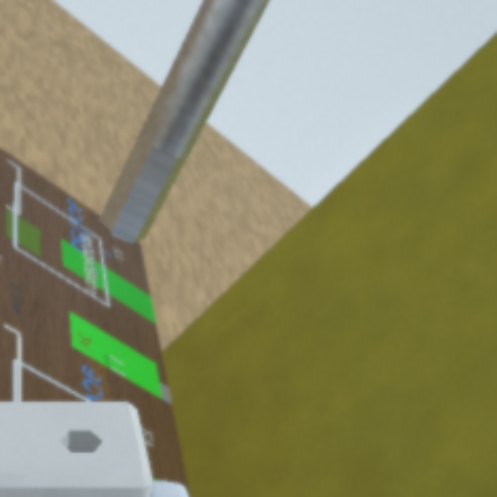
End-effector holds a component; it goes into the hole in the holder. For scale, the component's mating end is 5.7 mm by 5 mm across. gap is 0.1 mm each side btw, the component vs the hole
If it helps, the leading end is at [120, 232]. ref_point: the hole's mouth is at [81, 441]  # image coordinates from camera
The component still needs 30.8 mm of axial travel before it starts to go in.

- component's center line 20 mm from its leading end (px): [213, 46]
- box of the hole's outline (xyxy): [60, 430, 101, 452]
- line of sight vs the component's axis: 73°
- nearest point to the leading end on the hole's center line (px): [98, 225]
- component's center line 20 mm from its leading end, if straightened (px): [140, 31]
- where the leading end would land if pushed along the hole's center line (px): [98, 449]
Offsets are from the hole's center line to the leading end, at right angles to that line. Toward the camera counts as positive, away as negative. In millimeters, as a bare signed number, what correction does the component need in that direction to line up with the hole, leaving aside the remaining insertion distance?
-1.5
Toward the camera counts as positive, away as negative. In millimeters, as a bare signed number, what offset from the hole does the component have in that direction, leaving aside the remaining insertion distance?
1.5
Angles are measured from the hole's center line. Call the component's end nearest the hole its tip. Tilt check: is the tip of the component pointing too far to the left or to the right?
left
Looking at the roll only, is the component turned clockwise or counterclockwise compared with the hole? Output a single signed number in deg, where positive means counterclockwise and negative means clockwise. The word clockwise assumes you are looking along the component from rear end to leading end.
-6
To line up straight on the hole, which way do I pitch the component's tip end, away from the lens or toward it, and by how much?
Away from the lens, 3°
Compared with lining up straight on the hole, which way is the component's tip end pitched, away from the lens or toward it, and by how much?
Toward the lens, 3°
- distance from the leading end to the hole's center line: 2.9 mm
